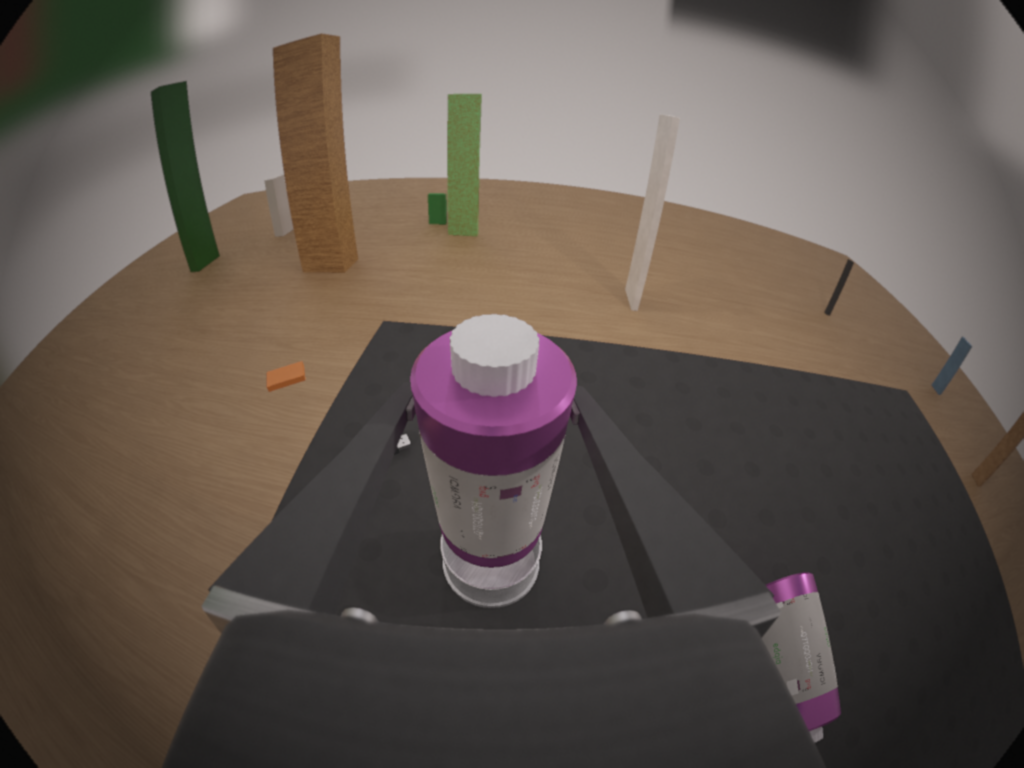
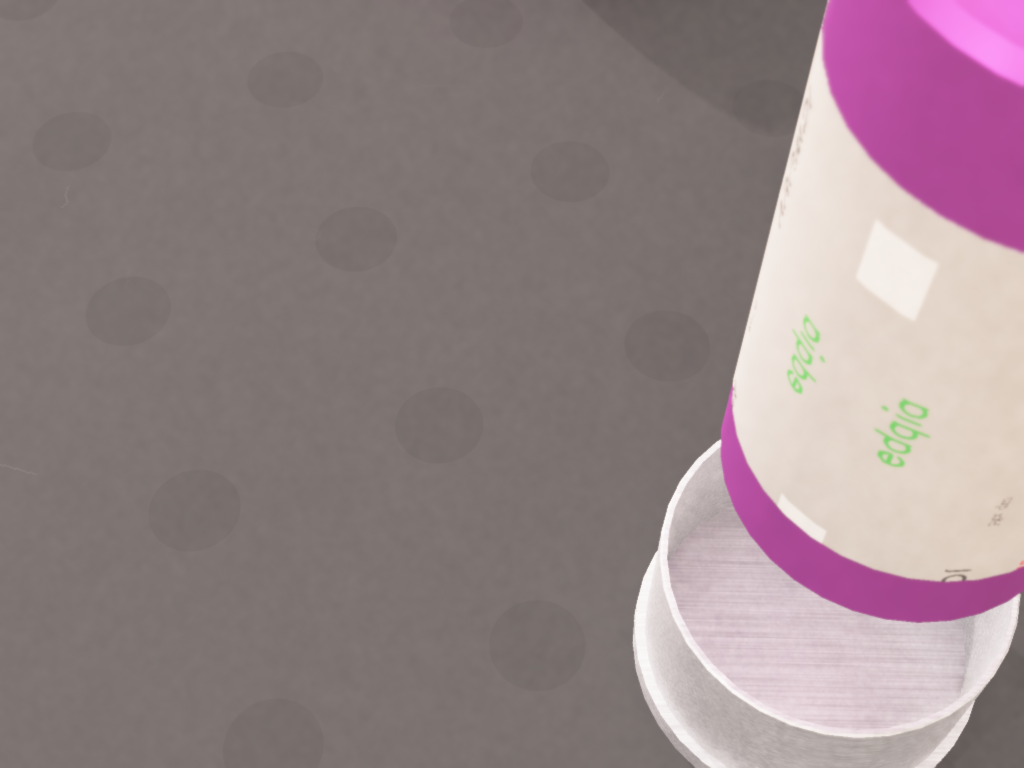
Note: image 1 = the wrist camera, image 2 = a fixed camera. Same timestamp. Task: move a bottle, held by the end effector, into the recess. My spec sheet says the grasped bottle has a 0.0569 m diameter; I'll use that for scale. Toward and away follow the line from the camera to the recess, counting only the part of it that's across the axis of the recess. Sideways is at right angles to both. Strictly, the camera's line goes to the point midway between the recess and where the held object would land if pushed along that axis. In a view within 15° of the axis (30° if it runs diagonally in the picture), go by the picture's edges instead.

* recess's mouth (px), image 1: (491, 542)
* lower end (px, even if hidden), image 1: (491, 522)
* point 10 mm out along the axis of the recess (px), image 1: (491, 535)
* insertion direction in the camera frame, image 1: [-0.06, 0.74, 0.67]
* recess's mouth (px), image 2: (839, 562)
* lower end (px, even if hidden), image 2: (893, 465)
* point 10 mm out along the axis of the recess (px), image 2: (850, 538)
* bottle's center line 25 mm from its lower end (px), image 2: (931, 383)
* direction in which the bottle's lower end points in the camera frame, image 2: [-0.01, 0.53, 0.85]
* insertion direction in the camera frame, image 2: [-0.01, 0.53, 0.85]
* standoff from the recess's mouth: 34 mm
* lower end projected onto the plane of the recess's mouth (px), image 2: (851, 555)
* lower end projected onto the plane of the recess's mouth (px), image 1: (491, 545)

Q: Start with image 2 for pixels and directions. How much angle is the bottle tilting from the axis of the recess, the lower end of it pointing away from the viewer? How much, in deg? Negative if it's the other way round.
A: 0

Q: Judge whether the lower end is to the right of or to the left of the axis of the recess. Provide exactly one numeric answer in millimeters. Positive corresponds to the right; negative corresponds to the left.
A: 1

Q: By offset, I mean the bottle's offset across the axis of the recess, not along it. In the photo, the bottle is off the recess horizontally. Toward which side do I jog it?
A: The left side

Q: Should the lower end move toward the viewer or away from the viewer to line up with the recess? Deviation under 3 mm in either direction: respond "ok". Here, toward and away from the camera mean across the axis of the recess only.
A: ok
